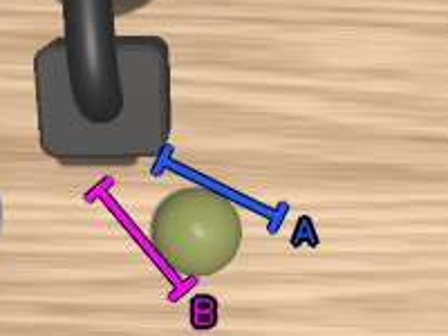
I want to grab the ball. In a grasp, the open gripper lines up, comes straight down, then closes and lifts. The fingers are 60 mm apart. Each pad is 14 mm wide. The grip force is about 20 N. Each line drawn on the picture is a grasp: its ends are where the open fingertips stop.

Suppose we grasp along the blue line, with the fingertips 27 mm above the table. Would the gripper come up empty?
Yes.
